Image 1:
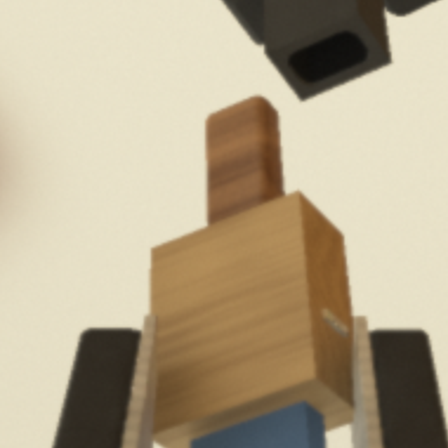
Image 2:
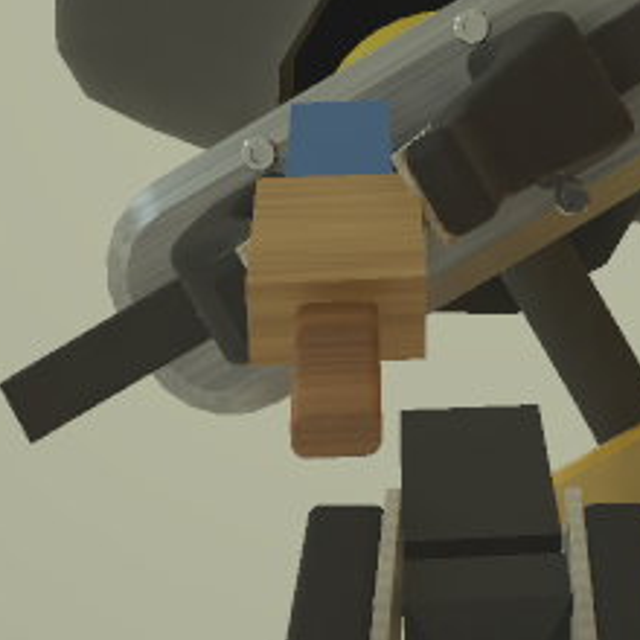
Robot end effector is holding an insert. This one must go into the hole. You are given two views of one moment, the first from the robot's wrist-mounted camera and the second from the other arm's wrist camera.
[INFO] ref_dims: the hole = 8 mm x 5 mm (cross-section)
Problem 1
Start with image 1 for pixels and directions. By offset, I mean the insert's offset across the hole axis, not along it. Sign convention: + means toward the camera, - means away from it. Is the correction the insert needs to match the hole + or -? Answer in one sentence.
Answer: The correction is +.
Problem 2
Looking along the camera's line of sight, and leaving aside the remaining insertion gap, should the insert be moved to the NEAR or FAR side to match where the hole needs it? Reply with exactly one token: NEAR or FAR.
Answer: NEAR
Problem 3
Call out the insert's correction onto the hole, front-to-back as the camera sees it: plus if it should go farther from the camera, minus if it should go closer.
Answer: -5.2 mm
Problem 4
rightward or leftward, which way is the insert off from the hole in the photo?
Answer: leftward
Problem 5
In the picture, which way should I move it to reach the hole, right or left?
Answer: right
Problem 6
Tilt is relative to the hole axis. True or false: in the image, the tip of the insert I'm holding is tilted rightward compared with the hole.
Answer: False
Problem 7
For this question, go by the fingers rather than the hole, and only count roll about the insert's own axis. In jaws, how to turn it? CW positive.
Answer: +31°
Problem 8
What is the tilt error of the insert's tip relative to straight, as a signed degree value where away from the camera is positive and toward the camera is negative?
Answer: -7°
